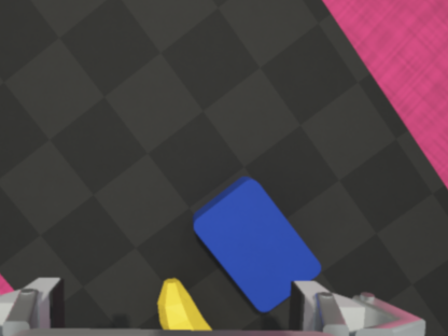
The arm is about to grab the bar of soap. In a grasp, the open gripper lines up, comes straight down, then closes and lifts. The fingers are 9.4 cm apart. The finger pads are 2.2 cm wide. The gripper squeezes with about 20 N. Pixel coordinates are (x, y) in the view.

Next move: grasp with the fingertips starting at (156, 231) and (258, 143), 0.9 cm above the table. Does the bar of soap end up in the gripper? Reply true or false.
false
